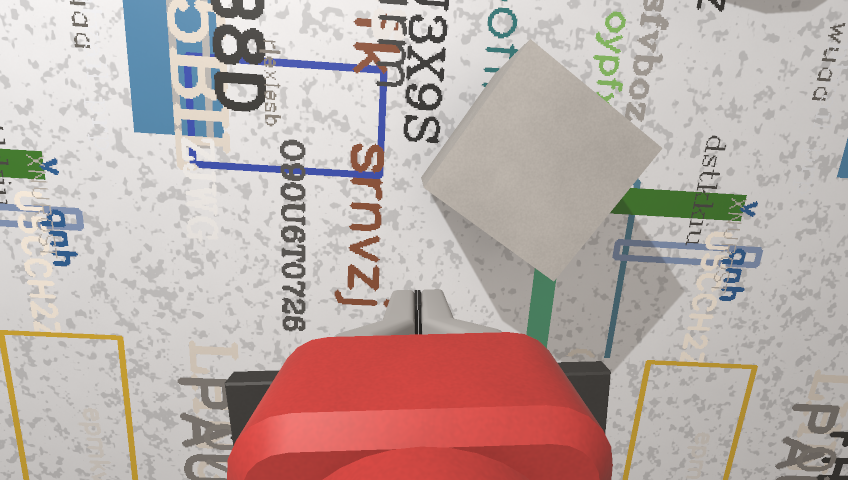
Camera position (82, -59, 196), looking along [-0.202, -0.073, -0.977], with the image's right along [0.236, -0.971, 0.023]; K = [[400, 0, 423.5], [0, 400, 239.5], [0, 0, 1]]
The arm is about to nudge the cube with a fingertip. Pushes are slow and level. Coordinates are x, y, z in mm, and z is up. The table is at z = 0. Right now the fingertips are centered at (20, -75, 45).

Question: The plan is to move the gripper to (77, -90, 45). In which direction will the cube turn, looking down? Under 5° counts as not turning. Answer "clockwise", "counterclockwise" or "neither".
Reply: clockwise
